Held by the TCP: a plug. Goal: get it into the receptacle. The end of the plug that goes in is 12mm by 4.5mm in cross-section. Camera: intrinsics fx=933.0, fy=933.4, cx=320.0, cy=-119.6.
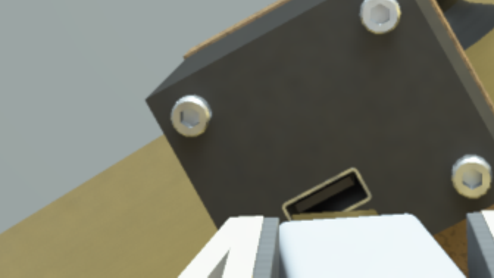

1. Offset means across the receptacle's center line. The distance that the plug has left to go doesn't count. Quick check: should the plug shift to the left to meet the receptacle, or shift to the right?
It should shift to the left.

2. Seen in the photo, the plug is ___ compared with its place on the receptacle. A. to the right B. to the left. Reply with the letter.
A

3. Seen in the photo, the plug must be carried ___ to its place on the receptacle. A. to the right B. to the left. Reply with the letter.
B

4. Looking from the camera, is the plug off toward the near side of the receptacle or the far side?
Near side

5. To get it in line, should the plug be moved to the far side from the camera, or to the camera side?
To the far side from the camera, 0.8 mm.

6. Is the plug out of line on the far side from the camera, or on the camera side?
On the camera side, 0.8 mm.

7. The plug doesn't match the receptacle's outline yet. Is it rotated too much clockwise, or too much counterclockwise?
It's rotated too much clockwise.

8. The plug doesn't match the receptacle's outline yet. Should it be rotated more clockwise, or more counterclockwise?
It should be rotated more counterclockwise.

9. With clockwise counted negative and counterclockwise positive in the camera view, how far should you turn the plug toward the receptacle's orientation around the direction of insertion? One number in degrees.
+28°

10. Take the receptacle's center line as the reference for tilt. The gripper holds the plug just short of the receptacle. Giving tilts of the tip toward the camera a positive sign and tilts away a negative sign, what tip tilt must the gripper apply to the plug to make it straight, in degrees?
+9°

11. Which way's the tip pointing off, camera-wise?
Away from the camera.

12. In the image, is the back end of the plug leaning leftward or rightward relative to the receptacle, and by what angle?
Rightward, 12°

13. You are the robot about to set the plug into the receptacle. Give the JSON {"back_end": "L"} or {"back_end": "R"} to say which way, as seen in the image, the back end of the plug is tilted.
{"back_end": "R"}

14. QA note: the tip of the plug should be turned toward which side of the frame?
Right
